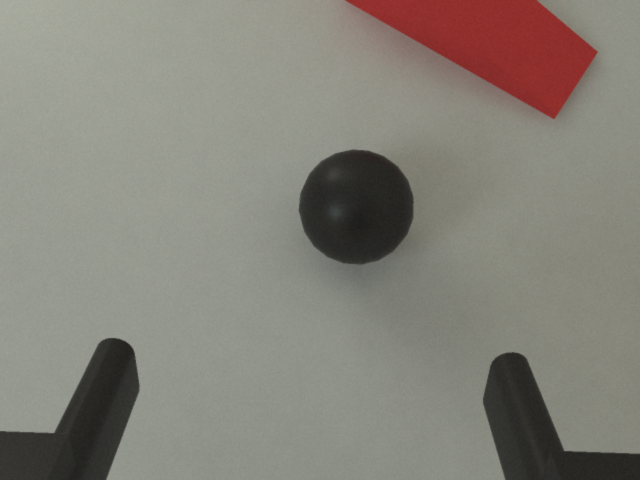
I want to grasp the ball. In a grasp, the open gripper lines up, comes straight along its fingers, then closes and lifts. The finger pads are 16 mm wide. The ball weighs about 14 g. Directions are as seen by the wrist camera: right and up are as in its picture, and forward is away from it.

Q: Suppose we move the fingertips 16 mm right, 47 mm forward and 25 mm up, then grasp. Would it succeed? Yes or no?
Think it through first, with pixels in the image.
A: Open fingertips: (244, 240) and (495, 249)
Their height above the table: 33 mm
Way in: clear.
Between the pads: nothing. They close 5 mm short of it.
Answer: No

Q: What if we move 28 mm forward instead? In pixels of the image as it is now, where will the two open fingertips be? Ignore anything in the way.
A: (172, 341) and (454, 351)

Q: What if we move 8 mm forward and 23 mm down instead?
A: (150, 464) and (474, 475)

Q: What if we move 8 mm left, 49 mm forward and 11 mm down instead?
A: (163, 369) and (411, 378)

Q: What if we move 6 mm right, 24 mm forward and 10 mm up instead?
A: (191, 301) and (481, 312)

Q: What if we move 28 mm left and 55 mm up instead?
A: (1, 93) and (347, 106)

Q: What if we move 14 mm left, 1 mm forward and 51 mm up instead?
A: (70, 111) and (412, 124)
